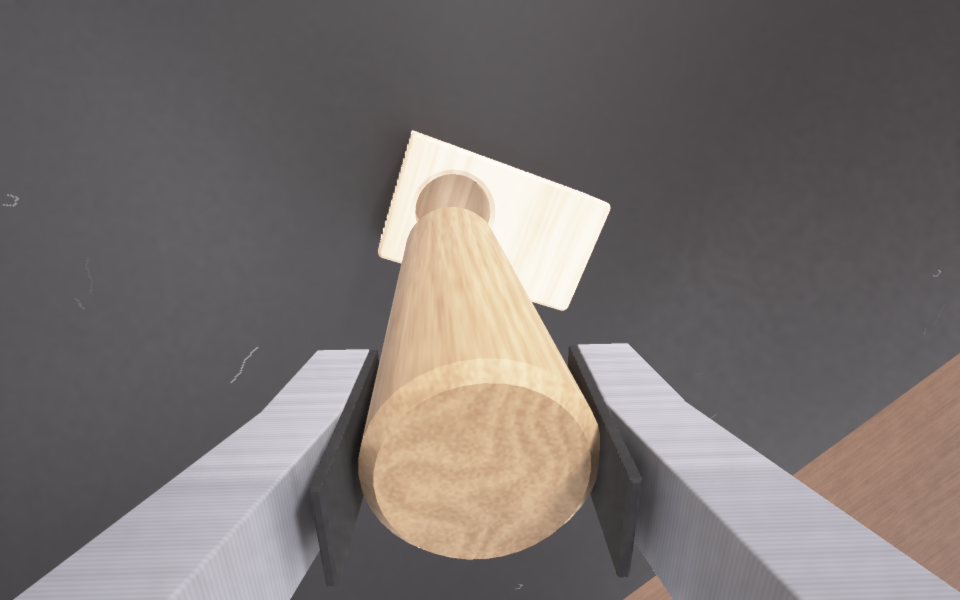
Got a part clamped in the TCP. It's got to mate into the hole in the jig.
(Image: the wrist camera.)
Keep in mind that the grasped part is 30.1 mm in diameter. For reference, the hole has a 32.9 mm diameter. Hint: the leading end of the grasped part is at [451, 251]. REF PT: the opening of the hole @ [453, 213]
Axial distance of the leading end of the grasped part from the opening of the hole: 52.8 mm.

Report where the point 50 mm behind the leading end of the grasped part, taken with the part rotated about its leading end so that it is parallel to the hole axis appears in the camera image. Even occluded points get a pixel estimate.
[469, 307]
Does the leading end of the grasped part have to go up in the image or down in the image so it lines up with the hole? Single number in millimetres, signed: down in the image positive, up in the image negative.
-3
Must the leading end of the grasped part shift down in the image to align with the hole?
No
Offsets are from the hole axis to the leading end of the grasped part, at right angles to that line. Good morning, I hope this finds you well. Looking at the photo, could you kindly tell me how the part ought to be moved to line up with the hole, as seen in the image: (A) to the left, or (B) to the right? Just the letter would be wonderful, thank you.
B
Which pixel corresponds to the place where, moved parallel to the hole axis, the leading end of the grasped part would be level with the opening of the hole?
[441, 220]
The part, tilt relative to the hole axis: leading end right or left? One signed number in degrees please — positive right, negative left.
3
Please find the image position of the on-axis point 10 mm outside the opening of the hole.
[455, 218]
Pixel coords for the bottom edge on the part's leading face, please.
[452, 289]
